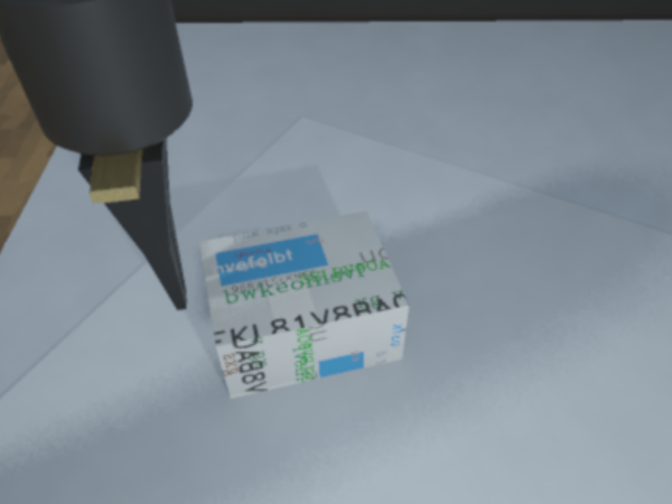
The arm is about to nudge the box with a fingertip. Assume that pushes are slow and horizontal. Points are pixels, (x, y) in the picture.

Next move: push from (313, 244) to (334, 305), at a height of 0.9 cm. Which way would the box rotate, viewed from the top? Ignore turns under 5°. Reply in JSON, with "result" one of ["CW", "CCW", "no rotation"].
{"result": "CW"}
